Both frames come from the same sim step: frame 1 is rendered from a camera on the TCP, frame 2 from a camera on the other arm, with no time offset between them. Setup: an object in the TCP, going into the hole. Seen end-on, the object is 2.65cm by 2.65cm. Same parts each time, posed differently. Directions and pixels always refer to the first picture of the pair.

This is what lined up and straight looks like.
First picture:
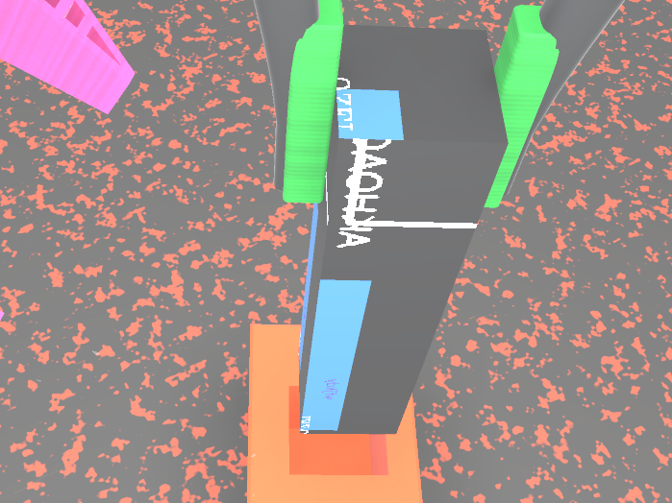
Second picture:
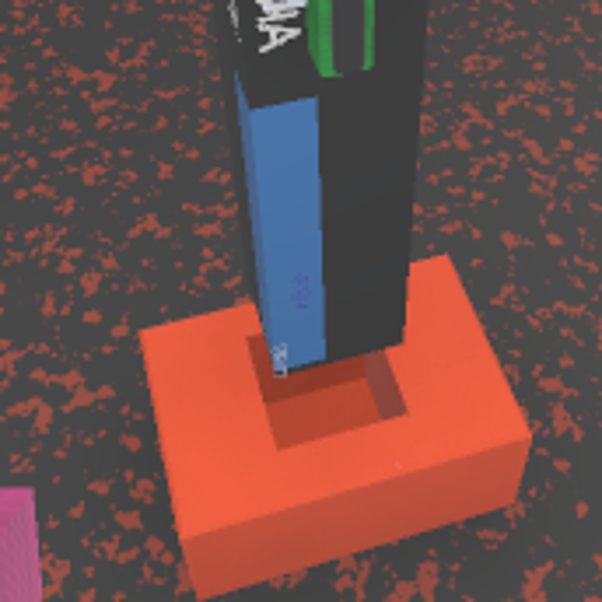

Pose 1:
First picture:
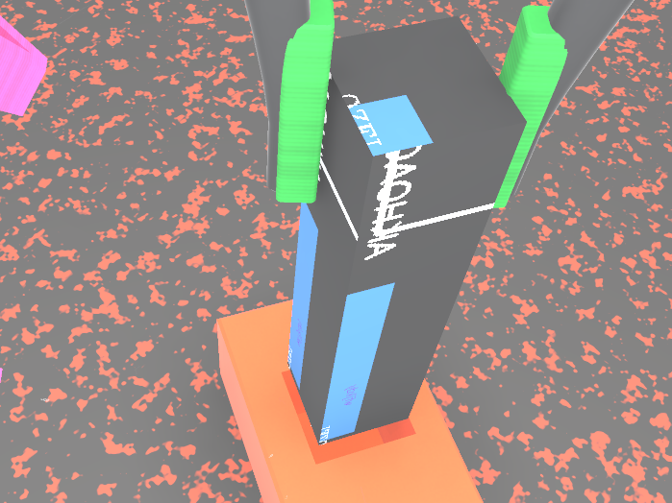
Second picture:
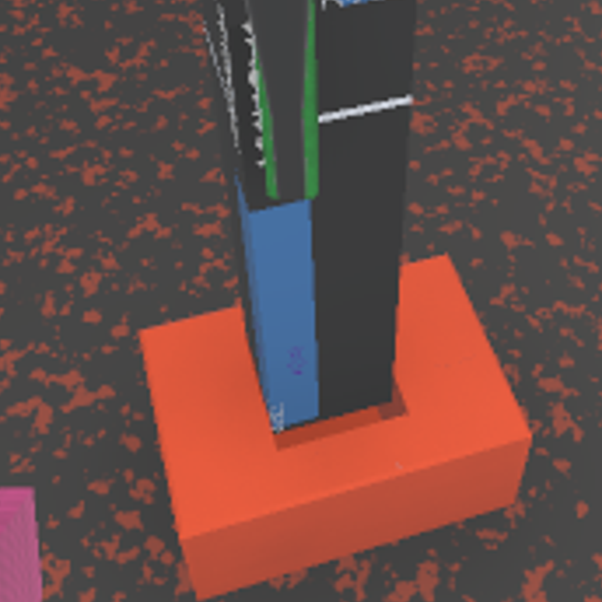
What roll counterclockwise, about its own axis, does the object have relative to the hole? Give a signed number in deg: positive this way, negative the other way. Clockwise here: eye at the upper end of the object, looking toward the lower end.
0
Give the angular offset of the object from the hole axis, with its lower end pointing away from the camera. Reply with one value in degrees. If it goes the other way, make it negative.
0
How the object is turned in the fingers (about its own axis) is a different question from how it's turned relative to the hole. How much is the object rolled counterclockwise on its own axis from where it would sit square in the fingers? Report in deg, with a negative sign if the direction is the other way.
18
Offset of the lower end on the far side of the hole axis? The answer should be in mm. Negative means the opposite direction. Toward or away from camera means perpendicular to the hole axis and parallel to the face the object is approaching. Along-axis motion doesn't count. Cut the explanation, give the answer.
1.5
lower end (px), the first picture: [347, 390]
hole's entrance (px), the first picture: [347, 402]
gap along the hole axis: 4.1 mm
